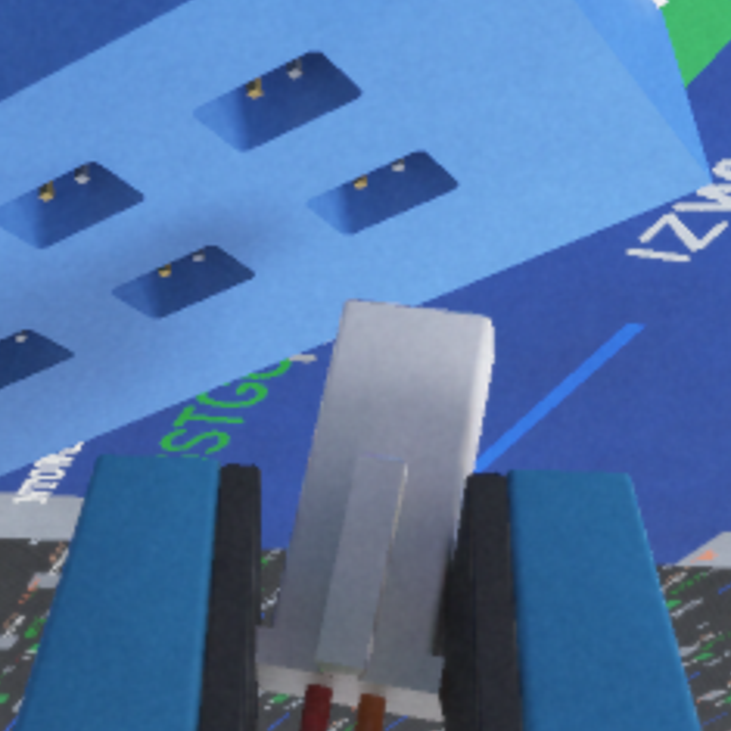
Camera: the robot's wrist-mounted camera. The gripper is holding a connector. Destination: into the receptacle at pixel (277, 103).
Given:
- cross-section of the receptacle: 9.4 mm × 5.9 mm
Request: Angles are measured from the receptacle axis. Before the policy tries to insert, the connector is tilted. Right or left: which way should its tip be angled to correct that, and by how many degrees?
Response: Left, 19.3 degrees
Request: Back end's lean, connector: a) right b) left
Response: b
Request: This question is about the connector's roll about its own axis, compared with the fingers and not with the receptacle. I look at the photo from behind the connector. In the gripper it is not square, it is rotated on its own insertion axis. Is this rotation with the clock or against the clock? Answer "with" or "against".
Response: against
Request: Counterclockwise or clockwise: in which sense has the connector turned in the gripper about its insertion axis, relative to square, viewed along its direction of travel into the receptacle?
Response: Counterclockwise
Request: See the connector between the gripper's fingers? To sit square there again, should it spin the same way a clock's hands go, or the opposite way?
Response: It should spin the same way as a clock's hands, by 7.9°.
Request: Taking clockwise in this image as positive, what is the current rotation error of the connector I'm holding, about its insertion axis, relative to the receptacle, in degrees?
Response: +24.6°
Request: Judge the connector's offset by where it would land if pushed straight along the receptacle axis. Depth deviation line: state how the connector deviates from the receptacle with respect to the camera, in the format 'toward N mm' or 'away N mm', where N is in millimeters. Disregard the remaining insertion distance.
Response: away 7 mm
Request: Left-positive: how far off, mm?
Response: -6 mm
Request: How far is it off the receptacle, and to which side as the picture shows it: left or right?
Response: 6 mm to the right
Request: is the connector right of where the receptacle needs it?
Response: yes
